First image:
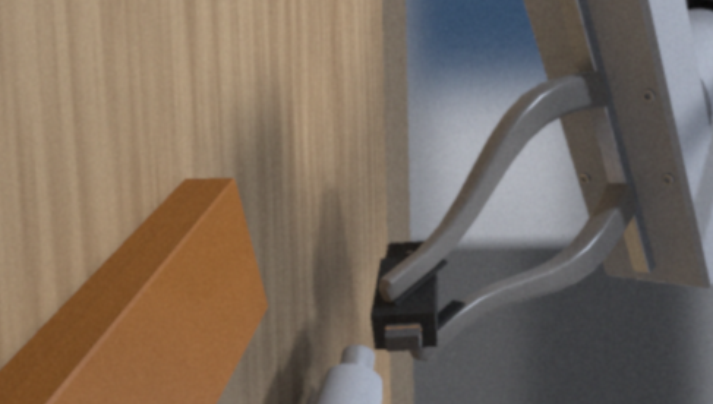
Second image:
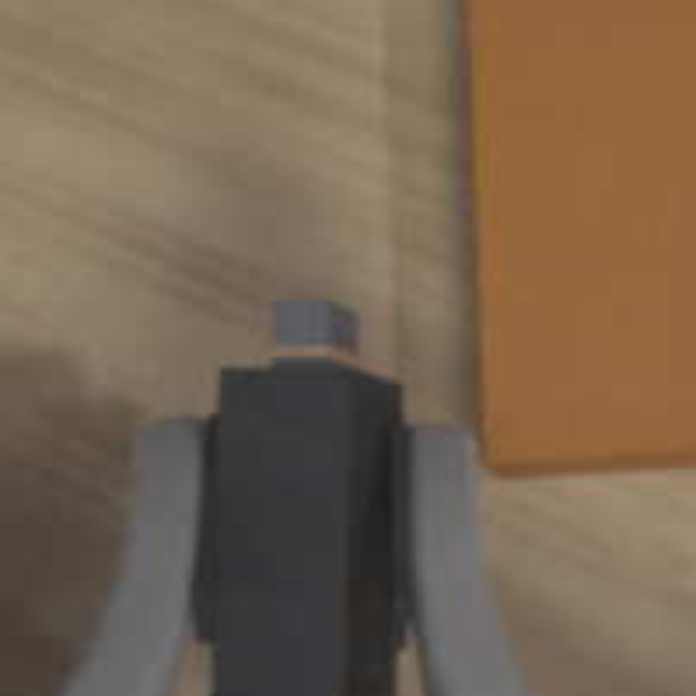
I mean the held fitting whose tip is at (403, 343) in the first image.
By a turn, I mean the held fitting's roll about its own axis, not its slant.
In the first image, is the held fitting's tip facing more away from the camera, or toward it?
toward

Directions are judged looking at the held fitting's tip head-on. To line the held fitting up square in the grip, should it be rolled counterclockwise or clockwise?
counterclockwise

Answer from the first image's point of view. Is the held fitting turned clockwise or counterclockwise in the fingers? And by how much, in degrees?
clockwise, 17 deg
